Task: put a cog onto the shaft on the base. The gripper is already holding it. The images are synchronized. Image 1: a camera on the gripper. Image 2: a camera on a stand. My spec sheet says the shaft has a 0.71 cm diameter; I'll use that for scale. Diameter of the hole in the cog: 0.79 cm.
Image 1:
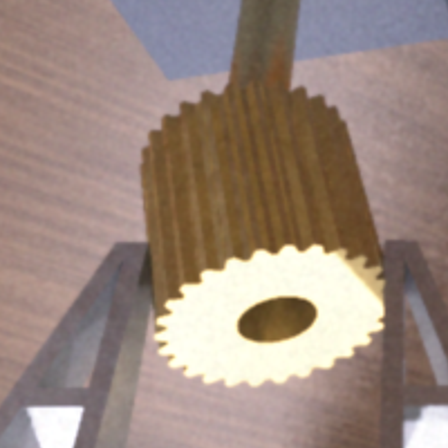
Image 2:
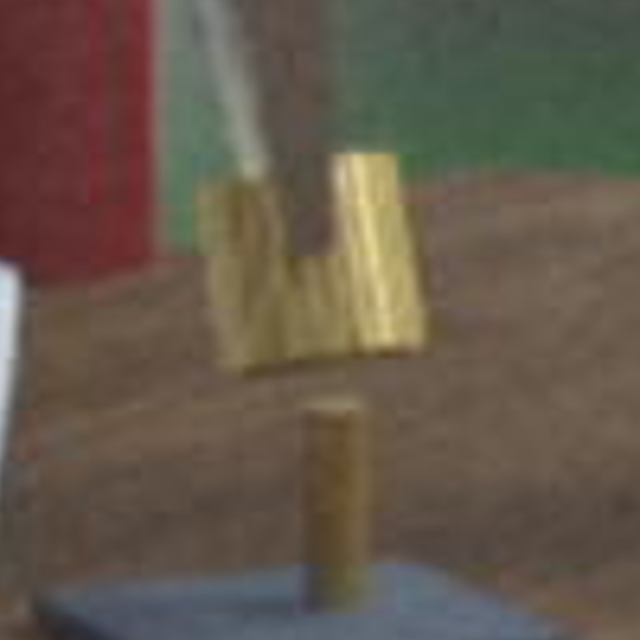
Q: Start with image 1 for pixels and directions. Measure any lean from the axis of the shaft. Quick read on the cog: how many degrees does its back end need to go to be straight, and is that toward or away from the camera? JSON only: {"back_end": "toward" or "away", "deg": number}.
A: {"back_end": "away", "deg": 10}
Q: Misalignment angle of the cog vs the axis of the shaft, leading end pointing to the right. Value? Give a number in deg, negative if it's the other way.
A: -14
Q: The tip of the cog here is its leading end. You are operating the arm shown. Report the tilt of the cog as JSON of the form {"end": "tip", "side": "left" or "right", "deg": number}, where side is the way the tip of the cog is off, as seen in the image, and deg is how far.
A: {"end": "tip", "side": "left", "deg": 14}
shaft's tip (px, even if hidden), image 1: [254, 124]
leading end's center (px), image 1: [246, 155]
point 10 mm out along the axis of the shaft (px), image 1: [243, 201]
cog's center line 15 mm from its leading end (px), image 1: [268, 268]
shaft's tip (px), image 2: [334, 405]
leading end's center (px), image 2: [322, 361]
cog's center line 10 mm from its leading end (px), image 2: [307, 271]
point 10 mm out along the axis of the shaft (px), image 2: [333, 315]
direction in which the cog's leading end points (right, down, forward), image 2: [0.16, 0.99, -0.04]
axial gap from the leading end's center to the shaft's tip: 0.50 cm
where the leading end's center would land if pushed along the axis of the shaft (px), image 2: [322, 405]
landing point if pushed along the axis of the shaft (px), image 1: [252, 117]
